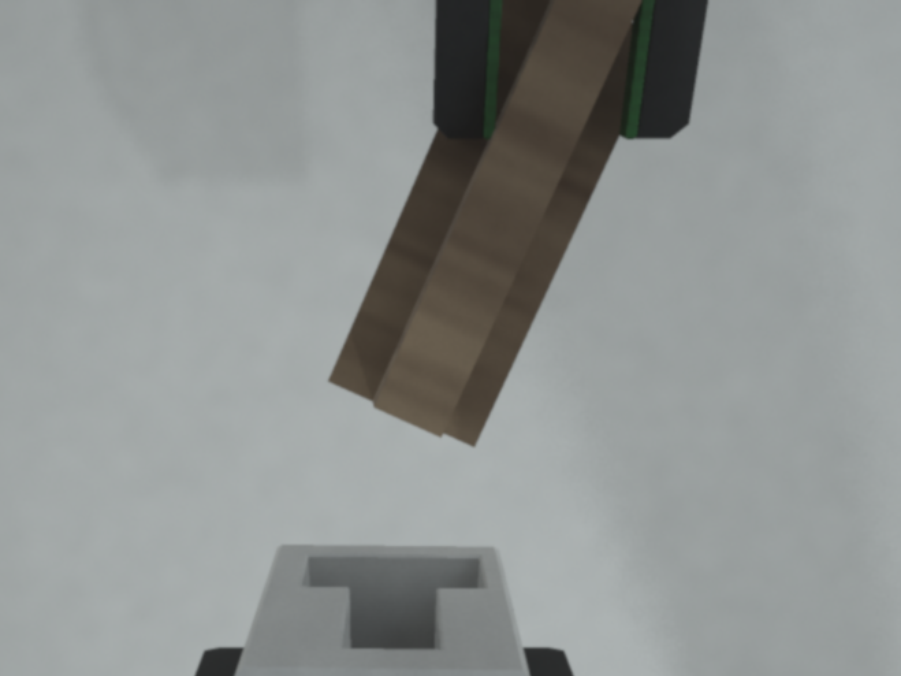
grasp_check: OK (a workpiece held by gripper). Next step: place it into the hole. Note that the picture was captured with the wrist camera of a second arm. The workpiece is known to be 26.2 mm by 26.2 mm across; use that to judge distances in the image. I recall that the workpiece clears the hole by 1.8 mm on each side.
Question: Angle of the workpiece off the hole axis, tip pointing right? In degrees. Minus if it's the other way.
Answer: -24
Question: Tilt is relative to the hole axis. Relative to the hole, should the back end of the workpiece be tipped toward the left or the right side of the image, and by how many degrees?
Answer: Toward the left side, 24 degrees
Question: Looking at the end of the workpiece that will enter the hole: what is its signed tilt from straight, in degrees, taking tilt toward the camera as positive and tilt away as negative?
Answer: 14°
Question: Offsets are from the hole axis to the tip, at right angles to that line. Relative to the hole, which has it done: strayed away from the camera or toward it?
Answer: away
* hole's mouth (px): (392, 596)
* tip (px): (403, 416)
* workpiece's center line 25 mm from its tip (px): (470, 266)
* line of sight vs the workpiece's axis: 88°
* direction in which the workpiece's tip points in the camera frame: [-0.41, 0.90, 0.13]
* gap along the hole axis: 27 mm
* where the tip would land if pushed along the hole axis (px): (401, 571)
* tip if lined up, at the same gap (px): (393, 433)
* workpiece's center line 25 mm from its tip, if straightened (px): (404, 250)
